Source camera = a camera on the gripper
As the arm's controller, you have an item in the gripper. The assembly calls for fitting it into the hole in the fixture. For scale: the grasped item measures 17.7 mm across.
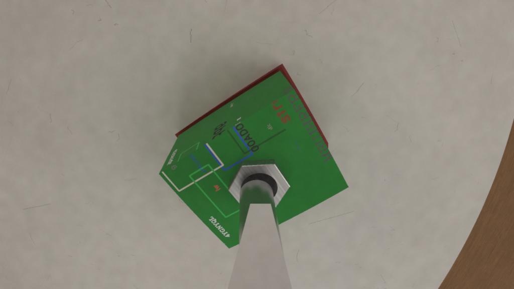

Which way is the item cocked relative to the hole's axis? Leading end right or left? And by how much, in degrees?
0°
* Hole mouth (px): (259, 188)
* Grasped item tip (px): (256, 194)
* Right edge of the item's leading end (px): (272, 192)
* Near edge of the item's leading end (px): (254, 180)
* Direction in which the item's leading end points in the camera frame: [-0.05, -0.39, 0.92]
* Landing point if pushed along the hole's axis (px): (255, 189)
